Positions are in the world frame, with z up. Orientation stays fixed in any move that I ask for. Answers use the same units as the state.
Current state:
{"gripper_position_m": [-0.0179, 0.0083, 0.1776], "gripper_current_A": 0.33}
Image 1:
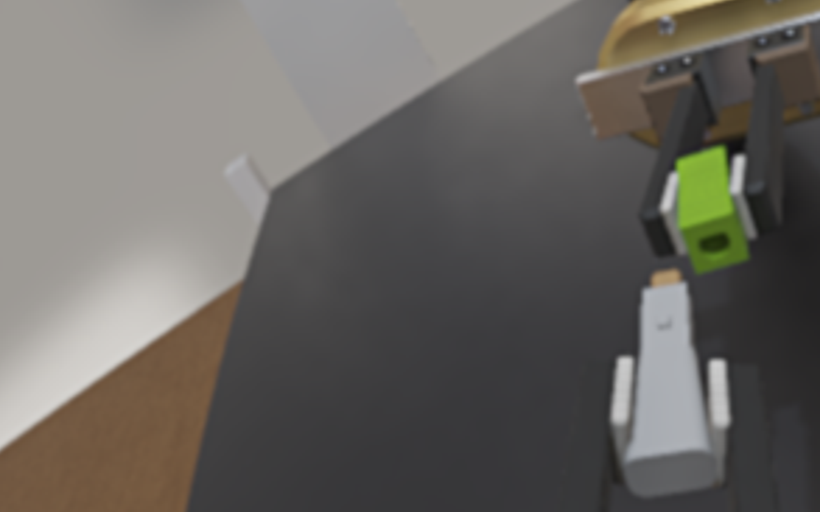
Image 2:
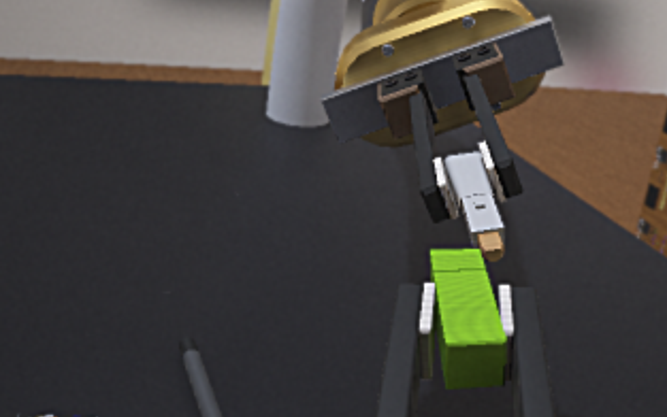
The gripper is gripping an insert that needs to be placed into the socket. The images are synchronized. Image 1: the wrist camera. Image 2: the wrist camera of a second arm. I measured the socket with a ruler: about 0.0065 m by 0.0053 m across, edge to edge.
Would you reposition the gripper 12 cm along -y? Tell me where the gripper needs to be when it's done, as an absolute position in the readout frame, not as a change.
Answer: [-0.0179, -0.1117, 0.1776]

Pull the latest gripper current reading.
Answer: 0.33 A
